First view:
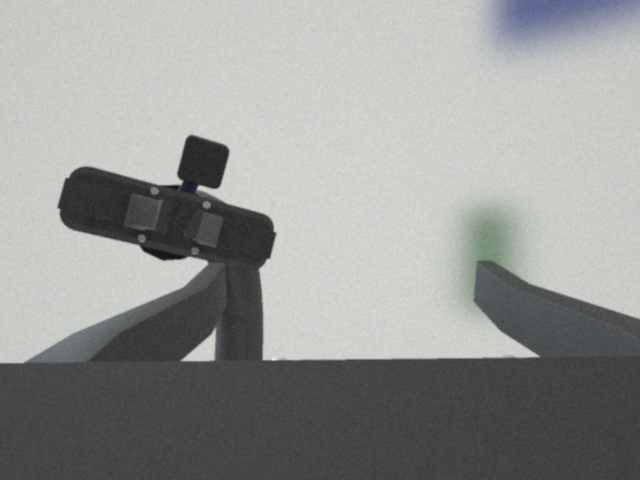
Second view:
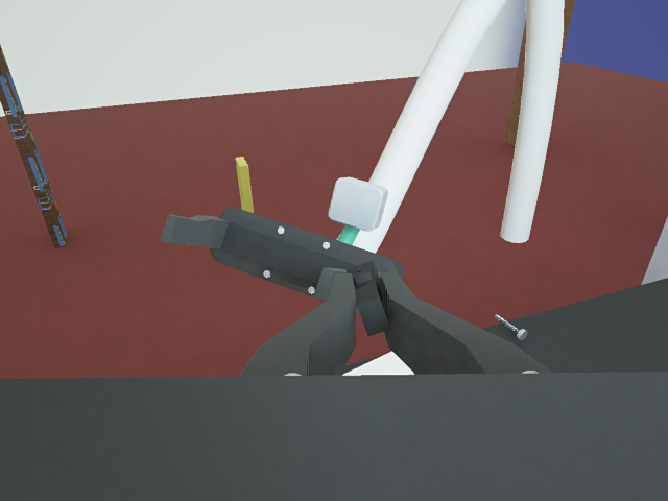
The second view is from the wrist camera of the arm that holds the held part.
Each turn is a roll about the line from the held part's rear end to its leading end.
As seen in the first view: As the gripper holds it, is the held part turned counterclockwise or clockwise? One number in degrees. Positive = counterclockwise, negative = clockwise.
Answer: -19
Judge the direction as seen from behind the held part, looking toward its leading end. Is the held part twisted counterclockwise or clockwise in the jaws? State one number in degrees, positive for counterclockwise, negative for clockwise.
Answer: 19
